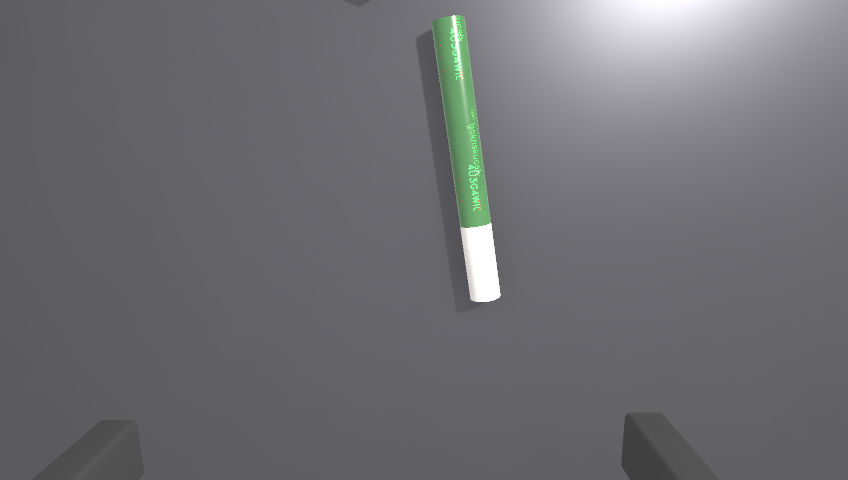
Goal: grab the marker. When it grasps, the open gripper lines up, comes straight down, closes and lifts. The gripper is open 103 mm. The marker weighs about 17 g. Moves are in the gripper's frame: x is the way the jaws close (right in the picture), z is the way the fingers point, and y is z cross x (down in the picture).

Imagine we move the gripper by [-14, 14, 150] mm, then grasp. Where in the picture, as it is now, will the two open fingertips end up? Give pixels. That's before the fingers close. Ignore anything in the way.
[285, 293] and [478, 290]

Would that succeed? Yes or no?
No

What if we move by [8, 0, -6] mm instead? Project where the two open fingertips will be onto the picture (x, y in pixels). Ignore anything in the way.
[161, 465] and [672, 458]

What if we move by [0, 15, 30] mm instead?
[211, 428] and [573, 422]

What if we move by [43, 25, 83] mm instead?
[380, 368] and [639, 365]

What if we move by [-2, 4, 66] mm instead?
[246, 338] and [537, 334]

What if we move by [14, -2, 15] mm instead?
[235, 401] and [656, 395]
